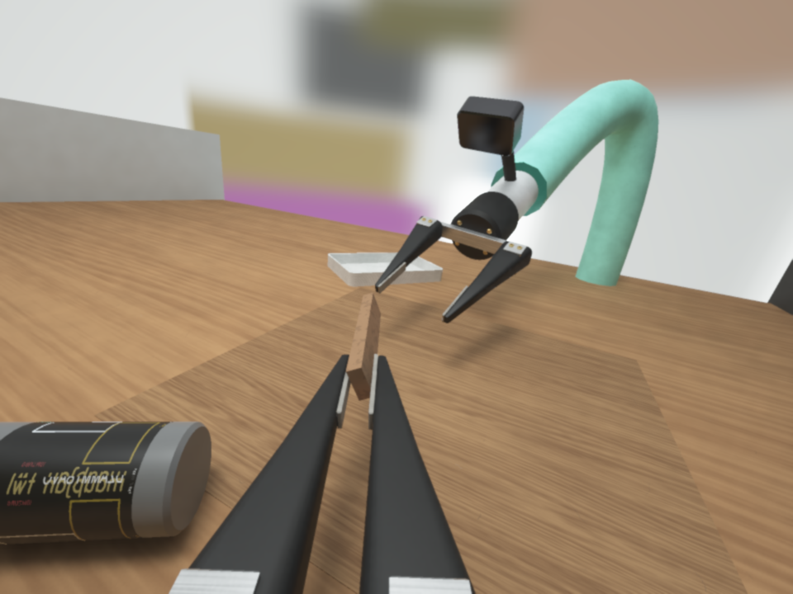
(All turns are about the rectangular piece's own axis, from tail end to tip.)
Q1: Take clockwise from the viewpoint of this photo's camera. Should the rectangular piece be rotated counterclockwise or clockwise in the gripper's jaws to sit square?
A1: Clockwise

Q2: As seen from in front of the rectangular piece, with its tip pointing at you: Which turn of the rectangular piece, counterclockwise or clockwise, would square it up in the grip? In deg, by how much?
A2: Counterclockwise, 20°

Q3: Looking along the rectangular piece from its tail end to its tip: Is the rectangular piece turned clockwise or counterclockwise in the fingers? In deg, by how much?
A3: Counterclockwise, 20°
